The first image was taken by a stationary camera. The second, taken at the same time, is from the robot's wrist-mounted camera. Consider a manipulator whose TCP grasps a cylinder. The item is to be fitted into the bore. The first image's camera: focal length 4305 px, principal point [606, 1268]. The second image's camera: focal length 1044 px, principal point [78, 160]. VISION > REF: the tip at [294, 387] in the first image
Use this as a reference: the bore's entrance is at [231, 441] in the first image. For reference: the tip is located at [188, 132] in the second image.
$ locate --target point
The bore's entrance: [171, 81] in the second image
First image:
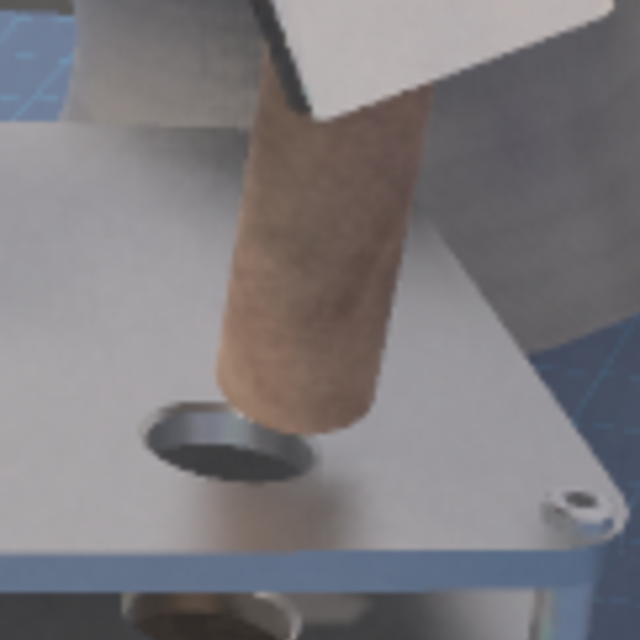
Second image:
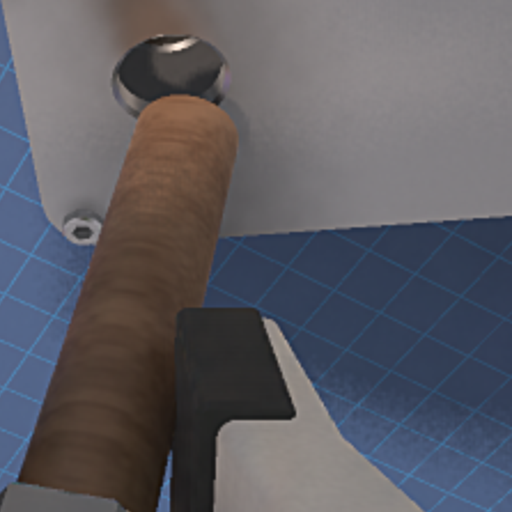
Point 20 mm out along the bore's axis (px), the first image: [257, 215]
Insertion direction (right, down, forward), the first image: [-0.16, 0.81, 0.57]
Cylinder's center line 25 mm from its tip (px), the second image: [148, 272]
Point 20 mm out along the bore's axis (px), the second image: [181, 191]
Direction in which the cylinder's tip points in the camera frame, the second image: [0.25, -0.67, 0.70]
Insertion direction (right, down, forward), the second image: [0.00, -0.70, 0.72]
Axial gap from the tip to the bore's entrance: 4.1 mm
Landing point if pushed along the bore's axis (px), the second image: [185, 111]
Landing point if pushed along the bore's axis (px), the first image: [288, 432]
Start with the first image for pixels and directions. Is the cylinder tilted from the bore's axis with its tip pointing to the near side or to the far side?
Far side
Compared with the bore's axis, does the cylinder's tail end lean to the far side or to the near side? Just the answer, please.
Near side
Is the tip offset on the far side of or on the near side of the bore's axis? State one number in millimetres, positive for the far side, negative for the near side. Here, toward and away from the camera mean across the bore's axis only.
3.3
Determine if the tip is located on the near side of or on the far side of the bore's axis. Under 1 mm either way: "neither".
Far side
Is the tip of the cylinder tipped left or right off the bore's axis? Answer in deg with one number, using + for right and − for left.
-2
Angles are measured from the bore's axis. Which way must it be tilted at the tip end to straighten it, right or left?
right
